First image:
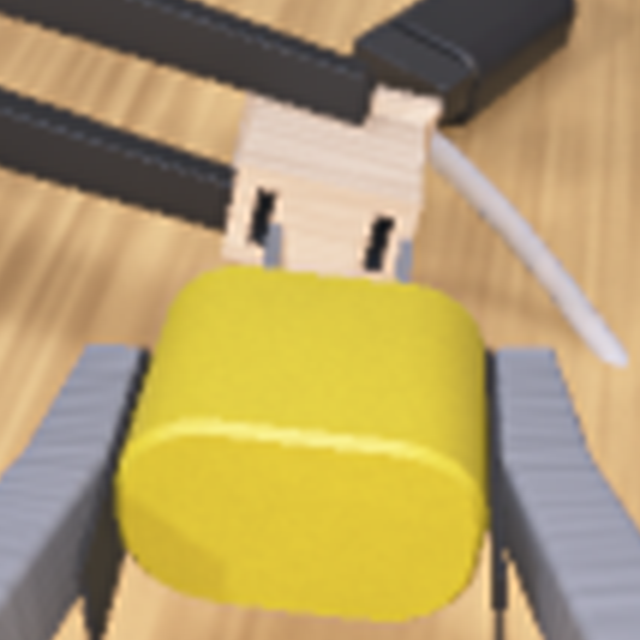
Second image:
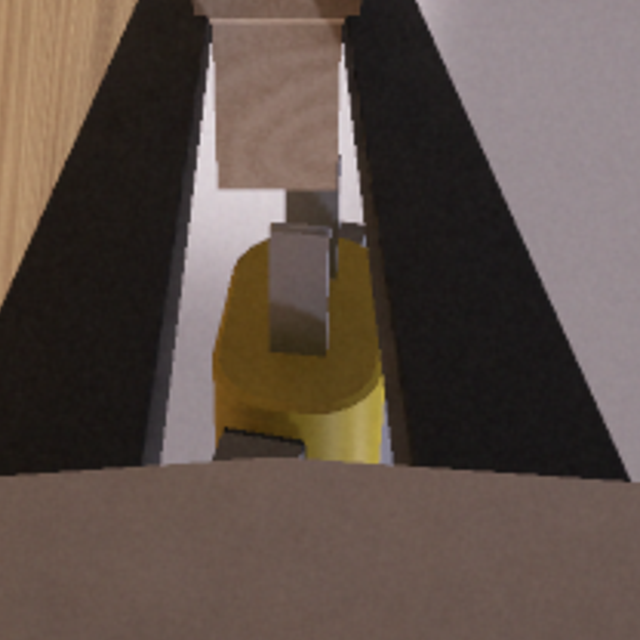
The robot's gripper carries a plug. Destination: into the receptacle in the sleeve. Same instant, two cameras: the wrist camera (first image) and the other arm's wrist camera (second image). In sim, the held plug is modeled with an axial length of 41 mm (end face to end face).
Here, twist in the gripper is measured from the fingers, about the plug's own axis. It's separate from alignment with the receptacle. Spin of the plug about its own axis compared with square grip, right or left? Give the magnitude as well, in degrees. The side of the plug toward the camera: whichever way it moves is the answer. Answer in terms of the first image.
6° right
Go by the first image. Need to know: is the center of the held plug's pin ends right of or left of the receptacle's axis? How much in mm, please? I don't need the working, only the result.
2.4 mm right
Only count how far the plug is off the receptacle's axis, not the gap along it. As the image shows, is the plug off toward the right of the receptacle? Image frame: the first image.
Yes
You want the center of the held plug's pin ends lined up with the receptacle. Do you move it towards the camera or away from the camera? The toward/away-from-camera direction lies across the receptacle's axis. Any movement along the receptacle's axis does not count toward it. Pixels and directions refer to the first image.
away
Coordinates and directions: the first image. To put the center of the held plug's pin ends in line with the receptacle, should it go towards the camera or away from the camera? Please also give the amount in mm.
3.0 mm away
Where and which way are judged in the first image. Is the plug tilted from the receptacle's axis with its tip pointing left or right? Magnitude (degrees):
1° right
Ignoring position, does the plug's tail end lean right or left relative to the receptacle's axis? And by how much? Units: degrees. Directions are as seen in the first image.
1° left
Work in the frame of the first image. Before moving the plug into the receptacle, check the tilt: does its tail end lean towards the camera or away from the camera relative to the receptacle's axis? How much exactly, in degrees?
0°
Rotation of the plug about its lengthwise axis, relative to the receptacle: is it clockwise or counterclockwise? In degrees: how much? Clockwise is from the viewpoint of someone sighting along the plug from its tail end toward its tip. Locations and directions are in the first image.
8° counterclockwise
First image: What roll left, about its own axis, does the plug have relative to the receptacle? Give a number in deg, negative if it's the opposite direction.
8
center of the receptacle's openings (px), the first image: x=319, y=231
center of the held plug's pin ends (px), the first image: x=339, y=256
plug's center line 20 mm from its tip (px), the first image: x=321, y=374
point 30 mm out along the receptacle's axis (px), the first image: x=294, y=402
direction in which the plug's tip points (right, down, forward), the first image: [0.03, -0.40, 0.92]
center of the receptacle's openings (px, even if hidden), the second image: x=276, y=129
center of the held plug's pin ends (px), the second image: x=306, y=188
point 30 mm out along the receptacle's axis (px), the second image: x=276, y=342
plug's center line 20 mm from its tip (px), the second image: x=304, y=326
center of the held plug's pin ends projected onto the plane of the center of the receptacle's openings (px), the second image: x=307, y=117
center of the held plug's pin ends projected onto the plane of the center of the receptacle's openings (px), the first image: x=345, y=209
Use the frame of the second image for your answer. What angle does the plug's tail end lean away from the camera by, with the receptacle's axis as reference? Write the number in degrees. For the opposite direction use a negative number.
-1
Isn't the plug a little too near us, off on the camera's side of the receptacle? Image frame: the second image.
No
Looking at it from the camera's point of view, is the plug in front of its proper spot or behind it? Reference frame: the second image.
behind
